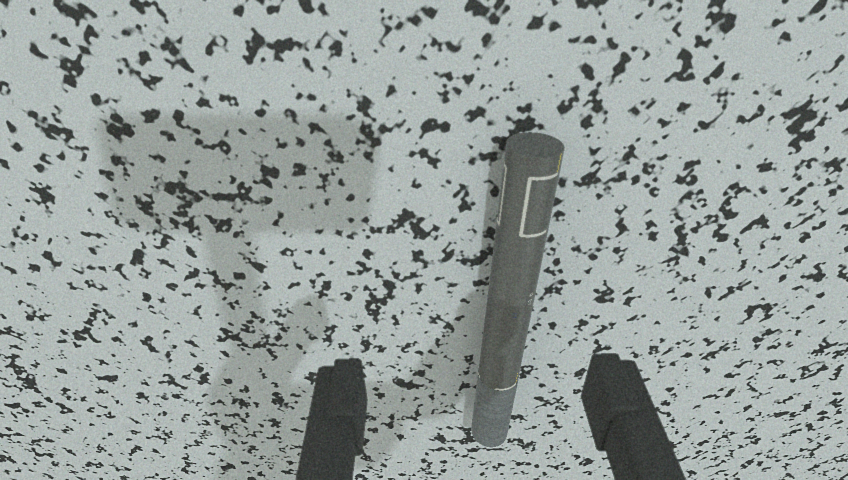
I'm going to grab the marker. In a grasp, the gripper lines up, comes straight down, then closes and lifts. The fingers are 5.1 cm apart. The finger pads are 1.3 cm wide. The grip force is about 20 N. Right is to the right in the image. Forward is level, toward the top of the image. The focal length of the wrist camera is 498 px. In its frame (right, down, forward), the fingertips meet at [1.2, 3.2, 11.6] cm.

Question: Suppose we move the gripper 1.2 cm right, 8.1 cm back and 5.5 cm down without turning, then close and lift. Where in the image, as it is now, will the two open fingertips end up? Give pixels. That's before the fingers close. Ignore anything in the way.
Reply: [419, 394] and [541, 391]

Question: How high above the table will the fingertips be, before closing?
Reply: 0.7 cm

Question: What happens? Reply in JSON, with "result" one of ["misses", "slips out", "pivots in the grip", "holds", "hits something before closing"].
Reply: {"result": "holds"}
